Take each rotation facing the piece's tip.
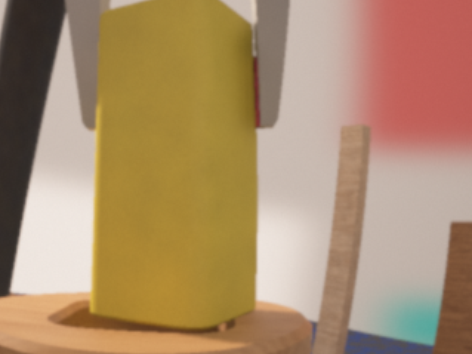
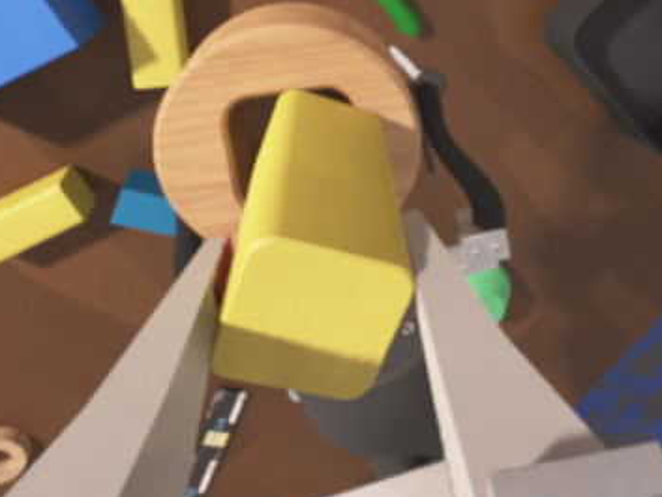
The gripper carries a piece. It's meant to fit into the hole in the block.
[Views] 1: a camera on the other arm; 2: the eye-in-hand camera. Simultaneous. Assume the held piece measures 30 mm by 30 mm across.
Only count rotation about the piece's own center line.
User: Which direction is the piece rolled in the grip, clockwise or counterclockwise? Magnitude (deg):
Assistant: 26 degrees counterclockwise

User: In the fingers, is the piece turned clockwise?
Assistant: No
